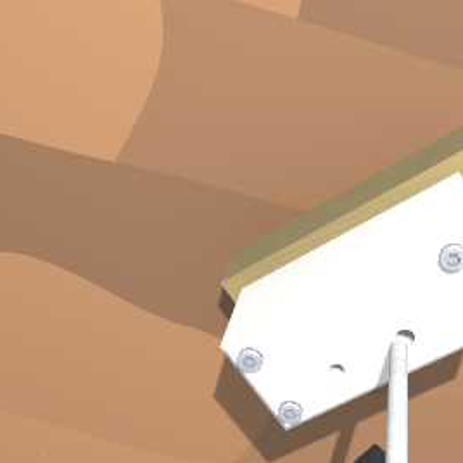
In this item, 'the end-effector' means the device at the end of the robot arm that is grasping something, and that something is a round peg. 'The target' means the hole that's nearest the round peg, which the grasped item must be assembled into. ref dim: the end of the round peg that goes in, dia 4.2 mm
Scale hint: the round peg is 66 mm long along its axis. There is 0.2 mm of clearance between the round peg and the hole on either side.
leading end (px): (398,347)
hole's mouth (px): (405,337)
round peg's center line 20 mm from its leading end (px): (397,392)
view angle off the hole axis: 30 deg
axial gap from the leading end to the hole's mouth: 2 mm
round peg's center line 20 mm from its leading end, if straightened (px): (396,395)
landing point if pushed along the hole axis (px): (399,342)
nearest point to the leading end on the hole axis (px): (404,343)

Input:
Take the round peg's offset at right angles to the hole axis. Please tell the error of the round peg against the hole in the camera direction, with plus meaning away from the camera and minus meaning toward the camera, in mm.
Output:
+1 mm

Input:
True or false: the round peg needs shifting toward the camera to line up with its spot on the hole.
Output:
True

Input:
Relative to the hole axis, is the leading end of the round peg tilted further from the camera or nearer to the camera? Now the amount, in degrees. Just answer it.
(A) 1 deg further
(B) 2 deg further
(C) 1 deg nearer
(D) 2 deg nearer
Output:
B

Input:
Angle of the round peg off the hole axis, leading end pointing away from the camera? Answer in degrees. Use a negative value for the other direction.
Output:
2
